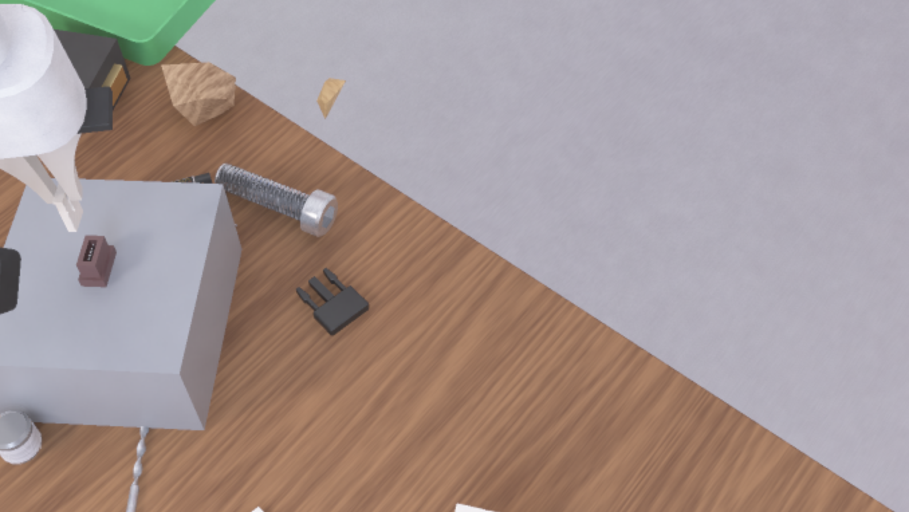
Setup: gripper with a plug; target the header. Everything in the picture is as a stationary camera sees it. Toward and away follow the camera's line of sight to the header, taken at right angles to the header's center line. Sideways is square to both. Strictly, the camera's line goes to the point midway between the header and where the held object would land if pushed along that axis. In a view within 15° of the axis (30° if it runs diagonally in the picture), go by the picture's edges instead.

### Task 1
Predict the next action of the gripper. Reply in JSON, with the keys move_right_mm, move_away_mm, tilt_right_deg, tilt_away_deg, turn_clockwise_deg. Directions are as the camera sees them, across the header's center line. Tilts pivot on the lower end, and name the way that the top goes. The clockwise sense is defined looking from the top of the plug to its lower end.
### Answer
{"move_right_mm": 0.0, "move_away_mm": 0.0, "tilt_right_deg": 0, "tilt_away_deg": 0, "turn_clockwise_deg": 0}
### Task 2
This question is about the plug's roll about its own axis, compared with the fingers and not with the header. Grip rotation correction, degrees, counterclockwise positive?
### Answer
+11°
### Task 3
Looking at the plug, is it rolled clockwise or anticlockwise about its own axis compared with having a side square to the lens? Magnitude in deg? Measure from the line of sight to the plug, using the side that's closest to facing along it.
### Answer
clockwise, 34°
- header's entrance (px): [90, 250]
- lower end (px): [76, 221]
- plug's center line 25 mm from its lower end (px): [63, 194]
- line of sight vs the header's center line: 39°
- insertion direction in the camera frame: [0.03, 0.59, 0.81]
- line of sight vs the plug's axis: 41°
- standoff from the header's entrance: 29 mm
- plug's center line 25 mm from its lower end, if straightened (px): [63, 194]
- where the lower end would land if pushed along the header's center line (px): [90, 250]
